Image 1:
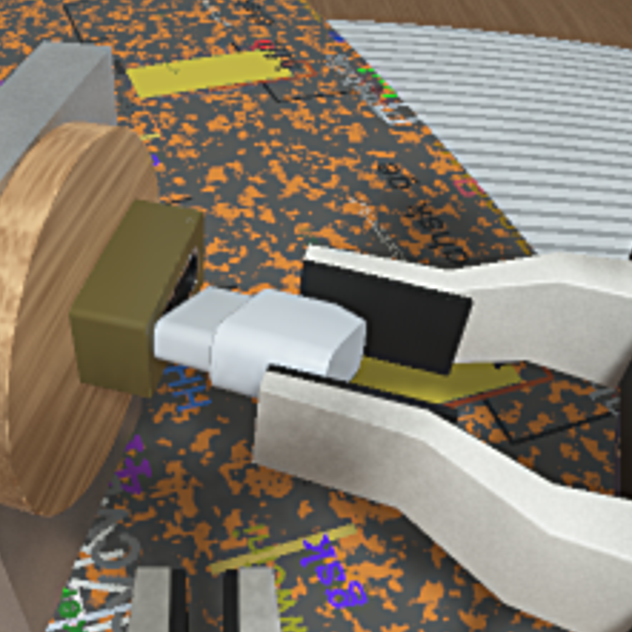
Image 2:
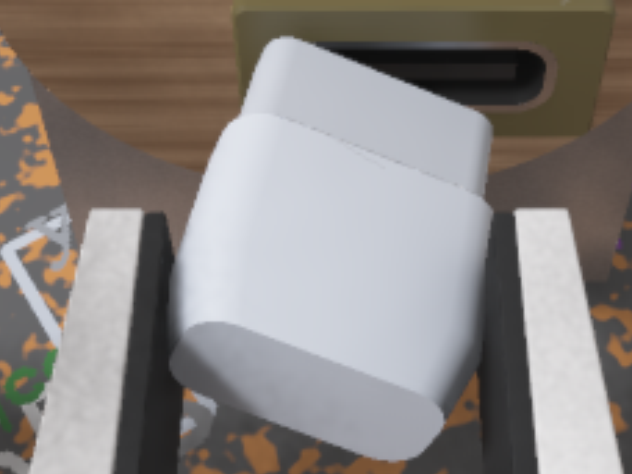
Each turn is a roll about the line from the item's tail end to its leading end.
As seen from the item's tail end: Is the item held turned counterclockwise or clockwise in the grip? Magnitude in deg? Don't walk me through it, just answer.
21° clockwise
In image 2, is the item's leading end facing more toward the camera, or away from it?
Away
